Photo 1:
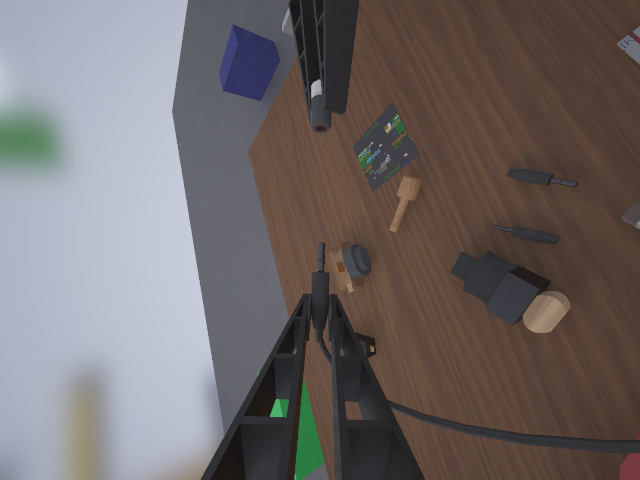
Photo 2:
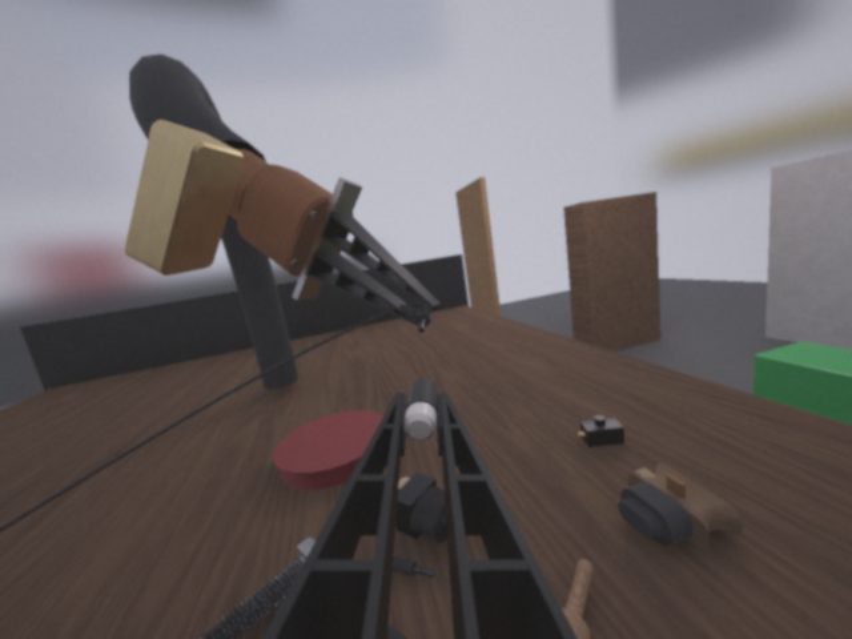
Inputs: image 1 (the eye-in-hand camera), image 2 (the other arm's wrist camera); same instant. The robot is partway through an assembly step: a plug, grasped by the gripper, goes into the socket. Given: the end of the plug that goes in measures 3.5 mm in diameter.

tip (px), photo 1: (321, 242)
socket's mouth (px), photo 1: (320, 128)
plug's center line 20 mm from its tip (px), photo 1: (320, 285)
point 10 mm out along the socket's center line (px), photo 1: (320, 147)
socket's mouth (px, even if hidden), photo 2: (424, 390)
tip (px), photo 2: (421, 330)
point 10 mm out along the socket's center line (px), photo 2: (425, 377)
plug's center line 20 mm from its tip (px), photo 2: (423, 317)
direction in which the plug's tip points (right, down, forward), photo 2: [-0.05, 0.35, -0.94]
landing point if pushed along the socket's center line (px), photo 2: (409, 385)
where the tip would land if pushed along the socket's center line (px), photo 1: (322, 122)

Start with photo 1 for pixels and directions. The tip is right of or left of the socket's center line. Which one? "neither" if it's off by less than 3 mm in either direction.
neither

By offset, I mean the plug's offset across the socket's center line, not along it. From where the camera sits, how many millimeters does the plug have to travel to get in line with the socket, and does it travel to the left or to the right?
0.9 mm, to the left

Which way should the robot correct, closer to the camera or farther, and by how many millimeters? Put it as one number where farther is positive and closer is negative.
+5.7 mm

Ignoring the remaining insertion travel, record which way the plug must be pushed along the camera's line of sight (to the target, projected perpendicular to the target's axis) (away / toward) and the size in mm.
Away, 5.7 mm

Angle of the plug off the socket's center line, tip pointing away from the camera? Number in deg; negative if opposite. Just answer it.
1
